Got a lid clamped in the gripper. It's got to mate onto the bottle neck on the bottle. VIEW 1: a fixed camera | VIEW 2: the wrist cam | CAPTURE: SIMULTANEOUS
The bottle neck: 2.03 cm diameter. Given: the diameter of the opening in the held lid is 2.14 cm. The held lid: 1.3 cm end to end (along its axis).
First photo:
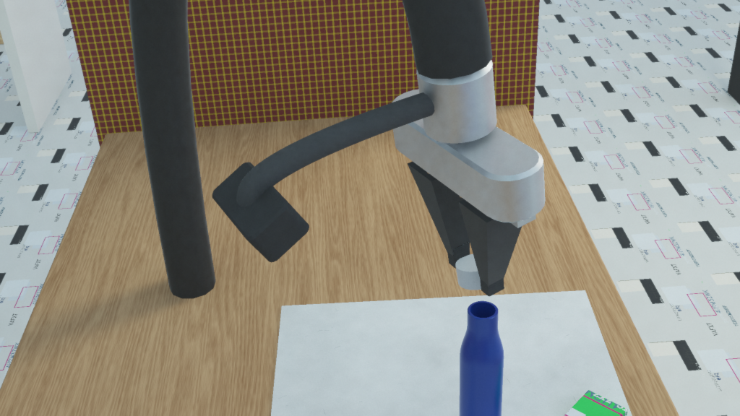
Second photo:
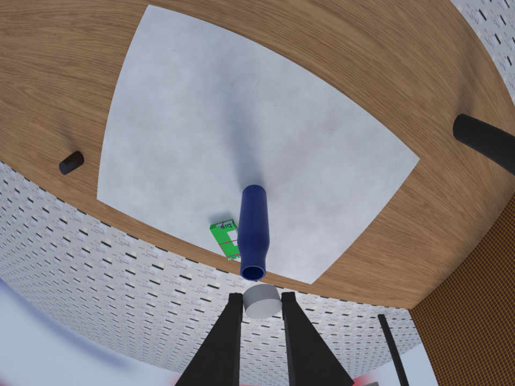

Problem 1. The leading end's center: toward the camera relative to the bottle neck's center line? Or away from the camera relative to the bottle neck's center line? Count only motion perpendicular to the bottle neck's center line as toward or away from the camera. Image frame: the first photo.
Away
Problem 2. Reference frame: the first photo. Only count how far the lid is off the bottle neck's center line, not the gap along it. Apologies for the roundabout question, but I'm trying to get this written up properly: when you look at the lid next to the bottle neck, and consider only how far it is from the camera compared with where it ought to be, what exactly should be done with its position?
Move it closer to the camera
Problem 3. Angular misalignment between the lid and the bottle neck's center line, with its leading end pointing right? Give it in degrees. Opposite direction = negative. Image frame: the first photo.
8
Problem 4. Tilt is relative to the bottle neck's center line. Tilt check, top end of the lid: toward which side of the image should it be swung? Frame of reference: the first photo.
Right
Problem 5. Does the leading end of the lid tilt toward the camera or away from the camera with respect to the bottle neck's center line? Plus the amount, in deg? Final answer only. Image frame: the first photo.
Toward, 8°
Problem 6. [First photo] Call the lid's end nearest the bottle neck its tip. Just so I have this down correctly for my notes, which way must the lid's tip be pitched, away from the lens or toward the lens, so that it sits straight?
Away
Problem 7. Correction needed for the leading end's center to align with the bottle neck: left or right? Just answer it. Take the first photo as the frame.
Right
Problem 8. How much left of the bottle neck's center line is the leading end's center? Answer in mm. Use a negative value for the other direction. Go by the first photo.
3.6
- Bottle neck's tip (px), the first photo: (482, 309)
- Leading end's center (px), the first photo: (477, 280)
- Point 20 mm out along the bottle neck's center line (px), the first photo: (483, 285)
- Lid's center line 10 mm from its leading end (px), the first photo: (475, 267)
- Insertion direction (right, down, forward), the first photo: [0.05, 0.85, 0.53]
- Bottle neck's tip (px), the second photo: (252, 273)
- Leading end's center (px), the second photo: (260, 294)
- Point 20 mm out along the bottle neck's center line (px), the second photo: (252, 294)
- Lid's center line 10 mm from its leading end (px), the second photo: (263, 305)
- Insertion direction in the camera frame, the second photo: [-0.02, -0.51, 0.86]
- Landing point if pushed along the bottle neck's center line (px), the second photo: (259, 272)
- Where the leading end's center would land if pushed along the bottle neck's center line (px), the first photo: (477, 306)
